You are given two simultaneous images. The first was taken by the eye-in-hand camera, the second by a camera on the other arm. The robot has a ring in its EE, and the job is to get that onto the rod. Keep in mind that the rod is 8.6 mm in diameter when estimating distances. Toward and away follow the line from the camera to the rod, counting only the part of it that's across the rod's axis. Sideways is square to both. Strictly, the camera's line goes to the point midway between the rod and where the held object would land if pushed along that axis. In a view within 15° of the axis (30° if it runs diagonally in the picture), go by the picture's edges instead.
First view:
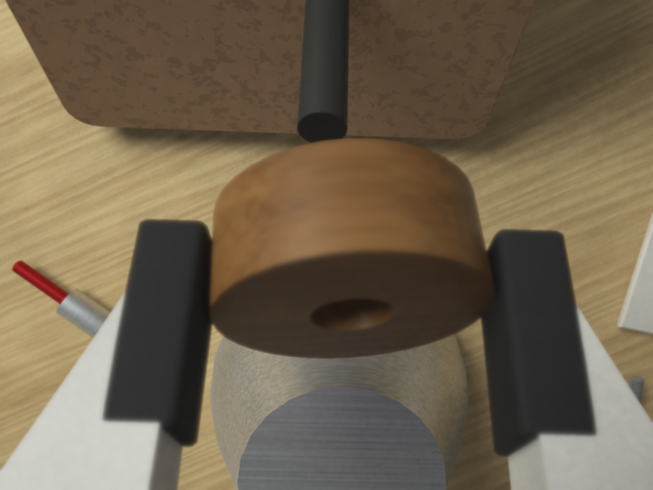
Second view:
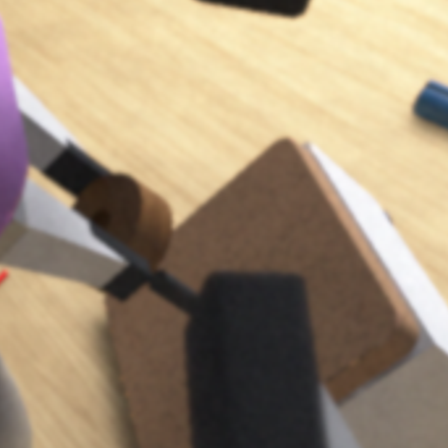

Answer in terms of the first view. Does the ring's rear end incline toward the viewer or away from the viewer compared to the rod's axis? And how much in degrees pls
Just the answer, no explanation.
0.2° away
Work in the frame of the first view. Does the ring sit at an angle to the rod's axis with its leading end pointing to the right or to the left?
left
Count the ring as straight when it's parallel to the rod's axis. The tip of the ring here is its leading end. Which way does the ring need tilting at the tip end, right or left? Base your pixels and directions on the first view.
Right
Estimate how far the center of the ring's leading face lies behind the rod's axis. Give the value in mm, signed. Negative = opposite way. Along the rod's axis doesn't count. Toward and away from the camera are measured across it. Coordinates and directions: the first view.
-6.7
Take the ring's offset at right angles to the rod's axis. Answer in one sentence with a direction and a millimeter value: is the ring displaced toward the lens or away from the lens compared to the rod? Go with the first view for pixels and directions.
It is displaced 6.7 mm toward the lens.
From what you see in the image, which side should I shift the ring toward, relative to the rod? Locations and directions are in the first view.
The left
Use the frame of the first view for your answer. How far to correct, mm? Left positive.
3.8 mm
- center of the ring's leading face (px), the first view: [344, 217]
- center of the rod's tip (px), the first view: [322, 128]
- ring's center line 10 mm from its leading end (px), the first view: [349, 281]
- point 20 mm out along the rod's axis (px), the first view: [317, 231]
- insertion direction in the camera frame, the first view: [0.03, -0.88, 0.48]
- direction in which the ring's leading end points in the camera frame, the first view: [-0.06, -0.88, 0.47]
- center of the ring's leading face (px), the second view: [129, 244]
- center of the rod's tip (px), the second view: [156, 279]
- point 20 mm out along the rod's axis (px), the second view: [115, 252]
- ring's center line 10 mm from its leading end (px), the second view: [108, 231]
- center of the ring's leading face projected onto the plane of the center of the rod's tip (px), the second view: [173, 274]
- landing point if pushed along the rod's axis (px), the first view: [346, 102]
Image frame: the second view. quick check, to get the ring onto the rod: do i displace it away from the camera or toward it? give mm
away from the camera, 6.2 mm
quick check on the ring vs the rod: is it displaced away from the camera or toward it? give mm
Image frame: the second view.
toward the camera, 6.2 mm
